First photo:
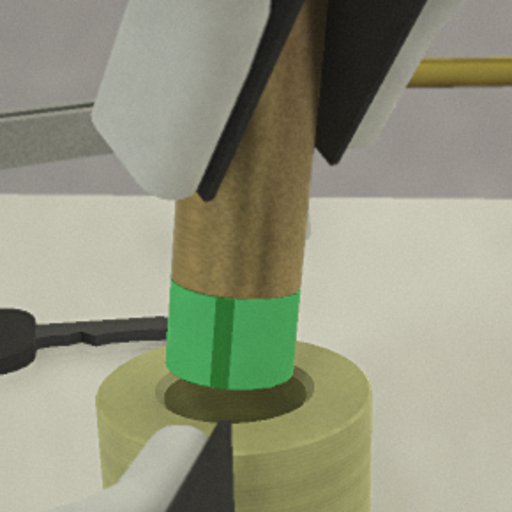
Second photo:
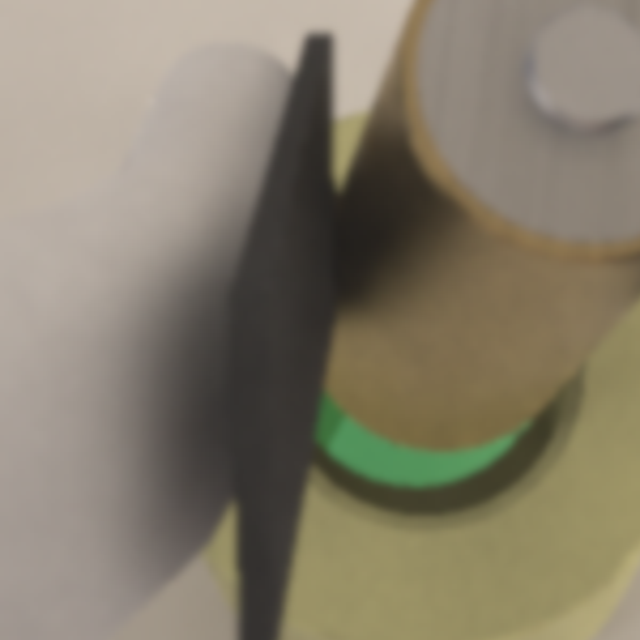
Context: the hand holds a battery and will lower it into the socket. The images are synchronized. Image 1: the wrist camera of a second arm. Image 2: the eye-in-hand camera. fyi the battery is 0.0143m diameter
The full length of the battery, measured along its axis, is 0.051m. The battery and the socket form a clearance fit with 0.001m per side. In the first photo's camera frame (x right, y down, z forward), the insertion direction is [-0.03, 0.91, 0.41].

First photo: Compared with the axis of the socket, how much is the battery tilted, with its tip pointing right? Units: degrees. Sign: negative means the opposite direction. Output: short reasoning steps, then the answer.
Tip at (229, 369)
20 mm back along its center line: (243, 195)
If it were straight, that would be at (223, 198)
The difference has a component of 19.9 px right
At about 9.42 px/mm, that's 19.9 / 9.42 = 2.1 mm
Its tail end leans asin(2.1 / 20) = 6° that way, so its tip points left
Answer: -6

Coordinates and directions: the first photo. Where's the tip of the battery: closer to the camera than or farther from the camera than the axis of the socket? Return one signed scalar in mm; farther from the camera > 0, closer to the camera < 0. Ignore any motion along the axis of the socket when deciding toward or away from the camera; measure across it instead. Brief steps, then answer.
The first photo: tip at (229, 369), socket at (235, 387)
The second photo: tip at (413, 356), socket at (425, 367)
Let g be the gap along the axis, d the offset away from the first photo's camera, and s the offset to the right in the first photo
s ≈ -0.6 mm
In the first photo it looks 2.0 mm out along the axis: 0.9 g + 0.43 d = 2.0
In the second photo it looks 0.6 mm out along the axis: 0.21 g + 0.76 d - 0.61 s = 0.6
Solving: g = 2.4 mm, d = -0.4 mm
Answer: -0.4

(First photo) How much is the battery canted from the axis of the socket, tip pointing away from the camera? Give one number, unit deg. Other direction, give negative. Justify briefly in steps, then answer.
If it were straight, the battery would be seen about 66° from end-on
It's seen about 70° from end-on
Its tail end leans 70 - 66 = 4° farther from the camera, so its tip points closer to the camera
Answer: -4

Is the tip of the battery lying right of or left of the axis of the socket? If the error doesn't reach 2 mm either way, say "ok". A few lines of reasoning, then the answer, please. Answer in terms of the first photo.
Tip at (229, 369), socket at (235, 387)
Gap along the axis ≈ 2.4 mm
Pushed straight in, it lands at (230, 389)
Its miss has a component of 5.3 px left
Scale that way ≈ 8.87 px/mm
Offset = 5.3 / 8.87 = 0.6 mm
Answer: ok

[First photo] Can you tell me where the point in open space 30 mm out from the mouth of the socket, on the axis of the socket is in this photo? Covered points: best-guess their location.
(226, 127)

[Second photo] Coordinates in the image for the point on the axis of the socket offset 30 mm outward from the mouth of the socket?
(426, 226)

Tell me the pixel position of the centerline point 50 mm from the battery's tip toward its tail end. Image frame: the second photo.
(586, 75)

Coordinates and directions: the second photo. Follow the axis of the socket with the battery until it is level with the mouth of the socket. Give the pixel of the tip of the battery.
(413, 365)
